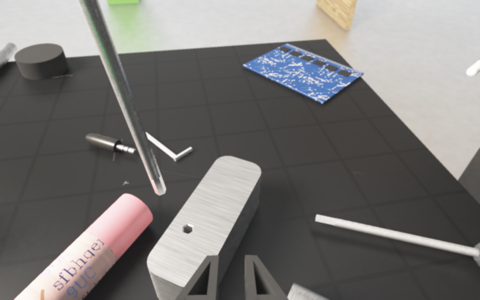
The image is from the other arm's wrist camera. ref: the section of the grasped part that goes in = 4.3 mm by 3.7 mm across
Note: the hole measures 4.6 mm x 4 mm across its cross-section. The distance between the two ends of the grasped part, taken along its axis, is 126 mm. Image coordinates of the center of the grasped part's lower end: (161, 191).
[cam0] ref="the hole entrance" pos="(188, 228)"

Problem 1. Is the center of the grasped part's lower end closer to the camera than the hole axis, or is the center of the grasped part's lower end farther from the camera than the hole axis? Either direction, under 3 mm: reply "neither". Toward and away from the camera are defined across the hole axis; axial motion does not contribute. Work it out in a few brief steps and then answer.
Tip at (161, 191), hole at (188, 228)
Gap along the axis ≈ 29.4 mm
Pushed straight in, it lands at (170, 235)
Its miss has a component of 2.1 px closer to the camera
Scale that way ≈ 1.86 px/mm
Offset = 2.1 / 1.86 = 1.1 mm
=> neither
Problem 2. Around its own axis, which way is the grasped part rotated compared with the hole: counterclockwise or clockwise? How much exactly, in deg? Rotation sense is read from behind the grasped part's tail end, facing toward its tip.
Unclear from this view: somewhere between 18° clockwise and 12° counterclockwise. I'd look again from closer, or from another side.
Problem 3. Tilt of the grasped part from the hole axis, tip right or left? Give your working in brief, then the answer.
Tip at (161, 191)
50 mm back along its center line: (120, 85)
If it were straight, that would be at (136, 75)
The difference has a component of 16.8 px left
At about 3.7 px/mm, that's 16.8 / 3.7 = 4.5 mm
Its tail end leans asin(4.5 / 50) = 5° that way, so its tip points right
=> right
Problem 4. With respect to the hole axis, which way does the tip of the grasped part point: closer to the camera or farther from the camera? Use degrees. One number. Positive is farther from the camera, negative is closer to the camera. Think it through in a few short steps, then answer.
Tip at (161, 191)
50 mm back along its center line: (120, 85)
If it were straight, that would be at (136, 75)
The difference has a component of 6.5 px closer to the camera
At about 1.77 px/mm, that's 6.5 / 1.77 = 3.7 mm
Its tail end leans asin(3.7 / 50) = 4° that way, so its tip points farther from the camera
=> 4
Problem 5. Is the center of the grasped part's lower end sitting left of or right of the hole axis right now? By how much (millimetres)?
8.2 mm left
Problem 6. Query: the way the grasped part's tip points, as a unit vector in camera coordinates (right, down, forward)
[0.05, 0.68, 0.73]
